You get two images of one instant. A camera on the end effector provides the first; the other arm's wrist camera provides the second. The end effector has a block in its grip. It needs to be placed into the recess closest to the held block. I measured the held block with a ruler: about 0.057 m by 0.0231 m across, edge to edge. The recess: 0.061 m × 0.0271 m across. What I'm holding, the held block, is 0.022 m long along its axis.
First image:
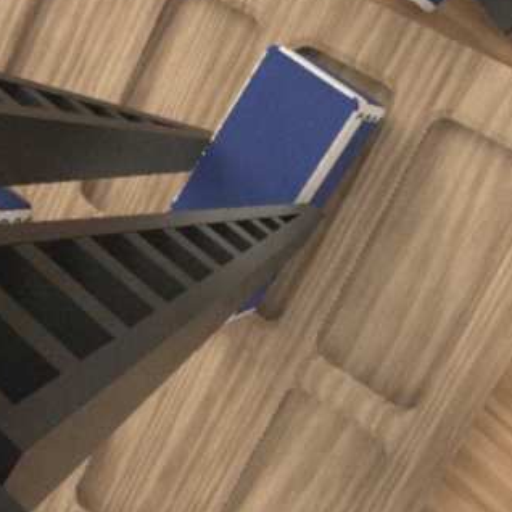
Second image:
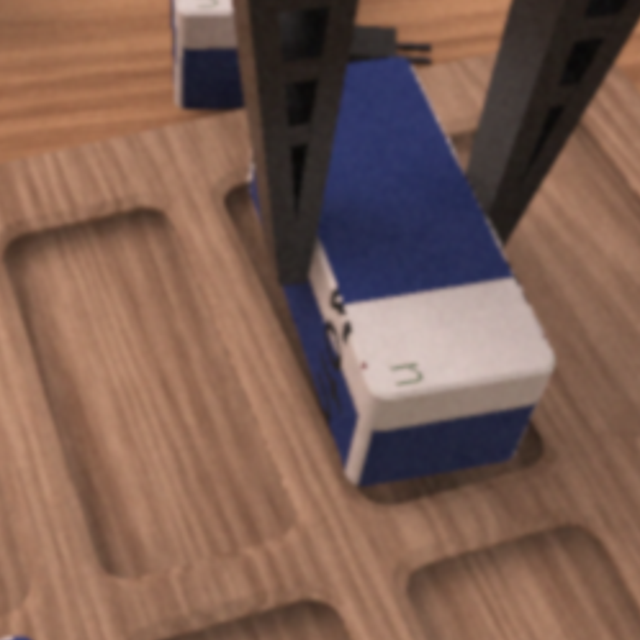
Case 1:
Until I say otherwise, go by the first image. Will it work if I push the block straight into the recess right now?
No. Turn the block 6 degrees anticlockwise, as seen from its back end. Then push it straight in.
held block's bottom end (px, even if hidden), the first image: x=278, y=185
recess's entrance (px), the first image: x=286, y=184
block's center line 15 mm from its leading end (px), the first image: x=253, y=187
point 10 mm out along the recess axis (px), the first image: x=270, y=185
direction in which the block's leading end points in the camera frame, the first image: [0.39, 0.01, 0.92]
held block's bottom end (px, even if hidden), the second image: x=370, y=308
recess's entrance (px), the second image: x=372, y=309
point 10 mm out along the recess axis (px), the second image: x=382, y=265
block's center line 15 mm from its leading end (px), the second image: x=385, y=240
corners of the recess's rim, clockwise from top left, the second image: x=216, y=184, x=374, y=147, x=557, y=457, x=369, y=509
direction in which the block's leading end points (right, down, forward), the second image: [0.02, 0.60, 0.80]
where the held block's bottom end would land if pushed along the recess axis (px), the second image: x=368, y=315
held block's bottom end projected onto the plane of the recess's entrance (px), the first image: x=280, y=185
